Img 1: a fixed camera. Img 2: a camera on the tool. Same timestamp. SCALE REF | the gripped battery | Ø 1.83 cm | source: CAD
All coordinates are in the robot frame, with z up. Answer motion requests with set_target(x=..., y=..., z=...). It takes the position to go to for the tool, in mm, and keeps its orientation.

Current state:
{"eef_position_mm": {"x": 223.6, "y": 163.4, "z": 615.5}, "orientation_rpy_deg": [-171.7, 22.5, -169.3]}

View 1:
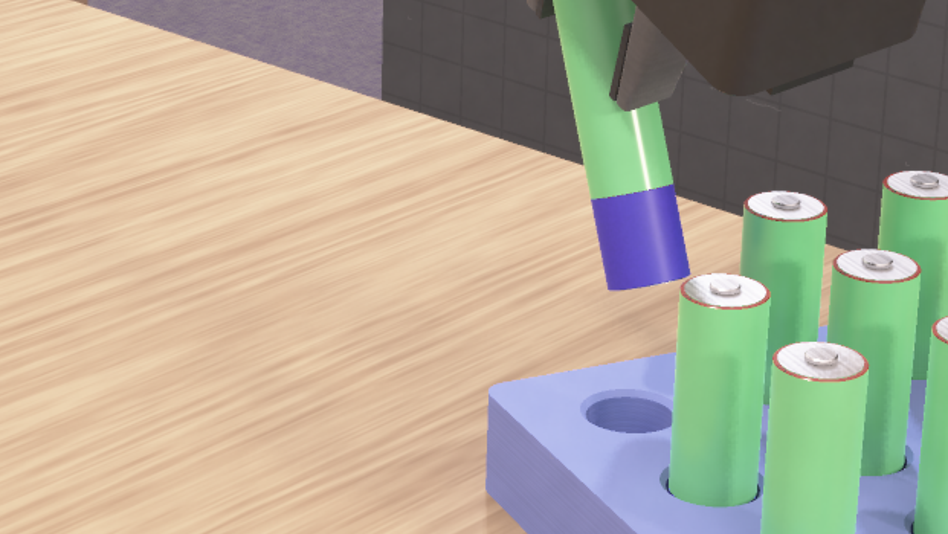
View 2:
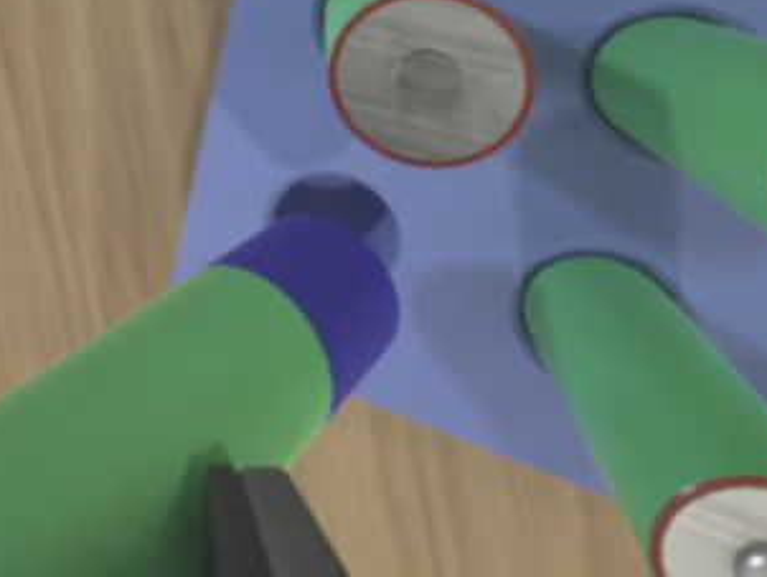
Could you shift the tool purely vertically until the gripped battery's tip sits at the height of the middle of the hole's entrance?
set_target(x=223.6, y=163.4, z=587.1)

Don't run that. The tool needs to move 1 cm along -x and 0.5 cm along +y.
set_target(x=213.6, y=168.4, z=615.5)

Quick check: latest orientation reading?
[-171.7, 22.5, -169.3]
